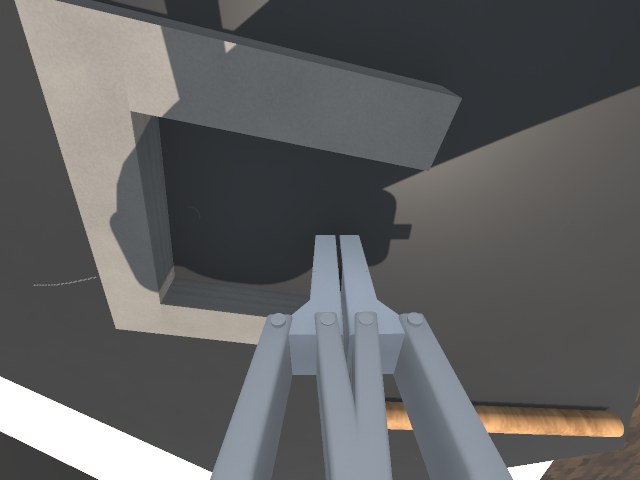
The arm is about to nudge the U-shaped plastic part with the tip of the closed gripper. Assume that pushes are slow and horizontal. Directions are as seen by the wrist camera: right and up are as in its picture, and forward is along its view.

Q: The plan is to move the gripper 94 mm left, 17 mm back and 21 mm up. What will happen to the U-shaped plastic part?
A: It slides along with almost no turn.

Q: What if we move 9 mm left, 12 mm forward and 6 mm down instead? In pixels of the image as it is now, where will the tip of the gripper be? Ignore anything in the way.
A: (316, 265)
